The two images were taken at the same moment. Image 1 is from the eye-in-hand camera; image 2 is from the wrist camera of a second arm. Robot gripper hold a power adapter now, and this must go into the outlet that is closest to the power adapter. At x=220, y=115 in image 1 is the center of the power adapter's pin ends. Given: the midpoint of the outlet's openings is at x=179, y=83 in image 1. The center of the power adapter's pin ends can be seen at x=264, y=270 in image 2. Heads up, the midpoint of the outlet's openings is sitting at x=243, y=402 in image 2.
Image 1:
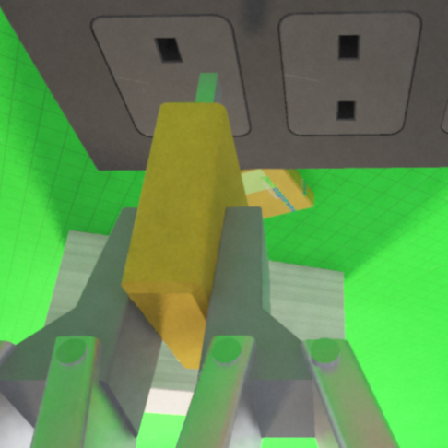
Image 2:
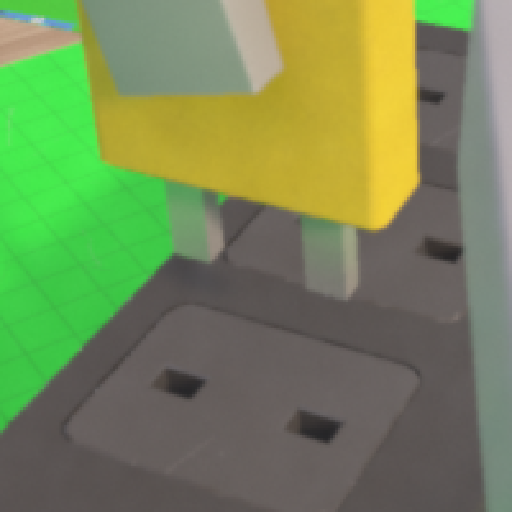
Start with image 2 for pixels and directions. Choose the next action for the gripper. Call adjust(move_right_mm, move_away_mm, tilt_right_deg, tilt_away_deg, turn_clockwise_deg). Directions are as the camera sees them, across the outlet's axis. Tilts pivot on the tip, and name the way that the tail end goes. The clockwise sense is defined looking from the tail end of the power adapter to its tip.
adjust(-4.5, -12.1, 1, 1, 0)
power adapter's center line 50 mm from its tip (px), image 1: x=193, y=297
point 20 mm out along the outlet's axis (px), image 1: x=169, y=141
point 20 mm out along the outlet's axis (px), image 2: x=233, y=289
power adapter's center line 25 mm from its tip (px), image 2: x=251, y=123
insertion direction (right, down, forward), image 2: [0.05, 0.86, 0.50]
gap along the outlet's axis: 14 mm
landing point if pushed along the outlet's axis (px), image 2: x=270, y=345
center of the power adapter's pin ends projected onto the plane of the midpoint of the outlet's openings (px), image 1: x=224, y=75

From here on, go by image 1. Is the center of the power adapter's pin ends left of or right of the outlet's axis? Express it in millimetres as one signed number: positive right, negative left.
11

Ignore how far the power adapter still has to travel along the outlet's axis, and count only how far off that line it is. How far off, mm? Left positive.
-11 mm
